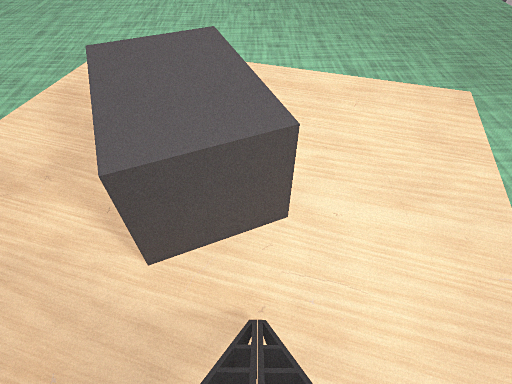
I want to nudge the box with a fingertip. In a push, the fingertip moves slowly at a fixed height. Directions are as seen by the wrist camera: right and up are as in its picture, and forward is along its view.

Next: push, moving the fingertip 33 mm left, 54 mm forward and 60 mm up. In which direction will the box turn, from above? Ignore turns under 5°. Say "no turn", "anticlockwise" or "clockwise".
no turn
